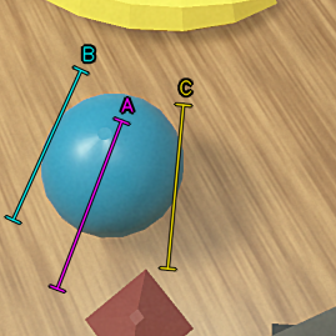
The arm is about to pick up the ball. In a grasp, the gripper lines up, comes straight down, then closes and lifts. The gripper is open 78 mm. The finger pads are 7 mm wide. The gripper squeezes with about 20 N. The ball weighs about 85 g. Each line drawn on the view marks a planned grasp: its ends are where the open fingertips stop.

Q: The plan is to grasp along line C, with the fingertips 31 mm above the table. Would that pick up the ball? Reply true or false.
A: false
